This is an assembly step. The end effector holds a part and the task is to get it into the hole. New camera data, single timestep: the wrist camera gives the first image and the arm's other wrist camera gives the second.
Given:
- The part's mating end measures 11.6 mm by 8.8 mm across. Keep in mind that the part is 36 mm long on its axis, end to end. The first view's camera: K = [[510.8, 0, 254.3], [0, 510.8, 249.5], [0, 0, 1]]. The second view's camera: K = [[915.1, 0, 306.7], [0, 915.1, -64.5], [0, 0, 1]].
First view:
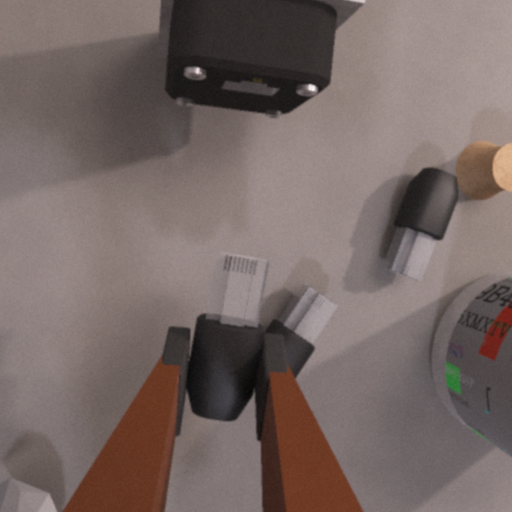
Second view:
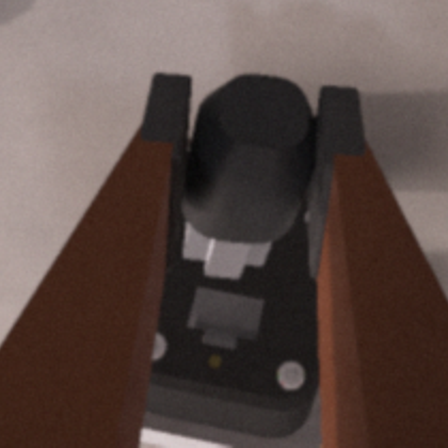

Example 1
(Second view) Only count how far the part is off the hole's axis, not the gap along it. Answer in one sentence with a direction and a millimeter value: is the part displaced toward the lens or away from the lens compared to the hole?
It is displaced 5.4 mm toward the lens.
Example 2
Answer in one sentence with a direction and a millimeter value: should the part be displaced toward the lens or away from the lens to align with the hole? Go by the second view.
It should be displaced 5.4 mm away from the lens.
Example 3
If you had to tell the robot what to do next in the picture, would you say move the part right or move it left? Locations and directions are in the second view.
I'd say move it right.
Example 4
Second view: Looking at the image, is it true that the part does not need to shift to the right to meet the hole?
No
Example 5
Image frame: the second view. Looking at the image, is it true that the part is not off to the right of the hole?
Yes
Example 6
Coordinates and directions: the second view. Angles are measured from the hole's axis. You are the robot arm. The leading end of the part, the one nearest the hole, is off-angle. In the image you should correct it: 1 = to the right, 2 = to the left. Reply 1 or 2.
1
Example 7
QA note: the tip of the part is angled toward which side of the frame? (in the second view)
Left
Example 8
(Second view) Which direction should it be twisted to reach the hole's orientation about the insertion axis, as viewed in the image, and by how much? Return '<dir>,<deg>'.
clockwise,8
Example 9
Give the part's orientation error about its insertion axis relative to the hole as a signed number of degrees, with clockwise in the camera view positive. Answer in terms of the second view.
-8°
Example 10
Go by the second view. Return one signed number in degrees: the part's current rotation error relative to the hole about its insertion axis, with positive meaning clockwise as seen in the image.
-8
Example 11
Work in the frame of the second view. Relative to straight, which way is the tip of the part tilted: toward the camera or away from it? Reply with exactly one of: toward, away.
away
